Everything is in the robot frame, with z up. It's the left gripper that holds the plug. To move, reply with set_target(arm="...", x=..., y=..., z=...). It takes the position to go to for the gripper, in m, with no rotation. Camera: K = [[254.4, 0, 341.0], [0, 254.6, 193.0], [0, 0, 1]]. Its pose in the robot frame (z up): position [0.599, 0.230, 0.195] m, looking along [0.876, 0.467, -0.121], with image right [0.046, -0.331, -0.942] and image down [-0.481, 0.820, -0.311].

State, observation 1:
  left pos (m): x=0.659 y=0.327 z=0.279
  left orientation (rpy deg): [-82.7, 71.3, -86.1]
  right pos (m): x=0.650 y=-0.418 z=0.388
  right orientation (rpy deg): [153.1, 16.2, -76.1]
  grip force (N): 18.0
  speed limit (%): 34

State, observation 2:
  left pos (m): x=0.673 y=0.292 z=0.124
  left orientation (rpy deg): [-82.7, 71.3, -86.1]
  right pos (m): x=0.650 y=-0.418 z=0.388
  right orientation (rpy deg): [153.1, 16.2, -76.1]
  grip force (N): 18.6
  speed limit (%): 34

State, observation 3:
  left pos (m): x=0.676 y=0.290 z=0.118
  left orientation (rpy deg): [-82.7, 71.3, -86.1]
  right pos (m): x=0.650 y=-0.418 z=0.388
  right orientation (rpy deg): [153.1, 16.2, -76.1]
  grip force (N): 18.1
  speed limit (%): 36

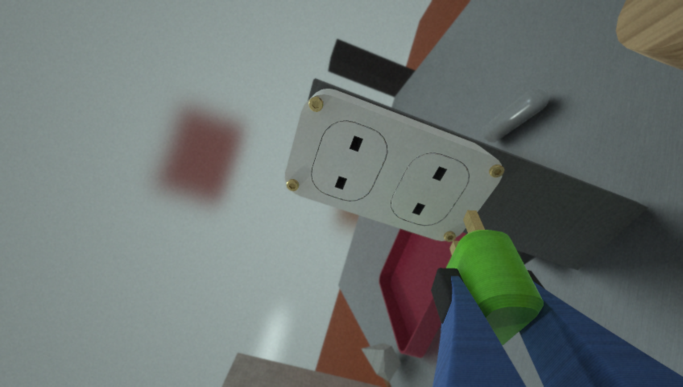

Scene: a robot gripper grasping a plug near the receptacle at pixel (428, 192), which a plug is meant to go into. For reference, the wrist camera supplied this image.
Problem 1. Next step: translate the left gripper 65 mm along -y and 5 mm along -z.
set_target(arm="left", x=0.676, y=0.225, z=0.113)
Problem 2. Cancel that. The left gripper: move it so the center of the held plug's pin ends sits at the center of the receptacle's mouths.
set_target(arm="left", x=0.690, y=0.282, z=0.136)
